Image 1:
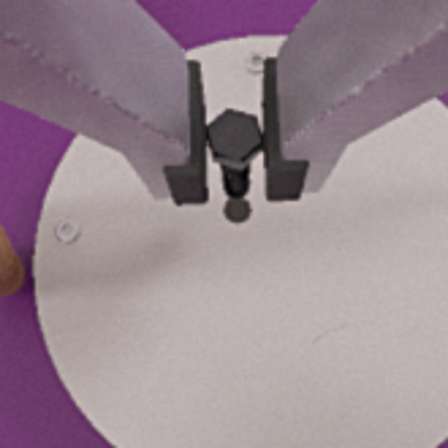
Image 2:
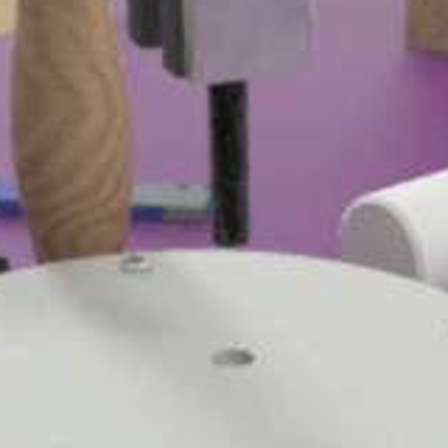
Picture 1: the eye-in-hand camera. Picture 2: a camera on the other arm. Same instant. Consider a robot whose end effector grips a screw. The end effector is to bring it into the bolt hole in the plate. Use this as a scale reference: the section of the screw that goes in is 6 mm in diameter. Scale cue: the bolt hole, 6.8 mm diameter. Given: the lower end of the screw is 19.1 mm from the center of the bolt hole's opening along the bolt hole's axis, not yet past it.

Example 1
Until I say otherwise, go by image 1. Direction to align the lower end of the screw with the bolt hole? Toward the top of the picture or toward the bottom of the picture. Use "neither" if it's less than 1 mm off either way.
neither
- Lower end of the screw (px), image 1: (236, 186)
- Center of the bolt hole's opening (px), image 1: (237, 209)
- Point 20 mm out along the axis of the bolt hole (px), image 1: (236, 186)
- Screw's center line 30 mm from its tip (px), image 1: (234, 141)
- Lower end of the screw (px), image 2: (230, 241)
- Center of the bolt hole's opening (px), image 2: (232, 358)
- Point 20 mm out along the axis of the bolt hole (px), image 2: (229, 236)
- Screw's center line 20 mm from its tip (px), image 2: (227, 110)
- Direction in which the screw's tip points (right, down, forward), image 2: [0.01, 0.90, 0.44]
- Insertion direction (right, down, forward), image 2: [0.02, 0.90, 0.44]
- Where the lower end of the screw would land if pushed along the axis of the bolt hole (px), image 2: (233, 358)
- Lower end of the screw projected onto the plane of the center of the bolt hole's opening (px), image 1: (237, 208)
